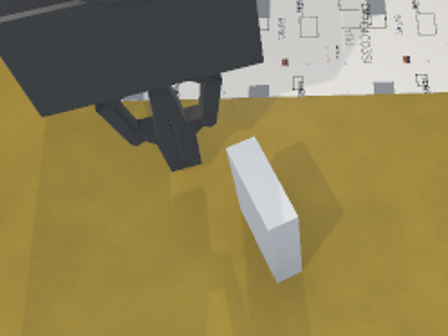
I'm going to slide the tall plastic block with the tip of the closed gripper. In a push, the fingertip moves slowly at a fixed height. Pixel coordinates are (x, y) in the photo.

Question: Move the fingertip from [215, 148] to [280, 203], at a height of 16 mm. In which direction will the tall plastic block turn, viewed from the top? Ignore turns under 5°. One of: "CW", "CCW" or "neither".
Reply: CW
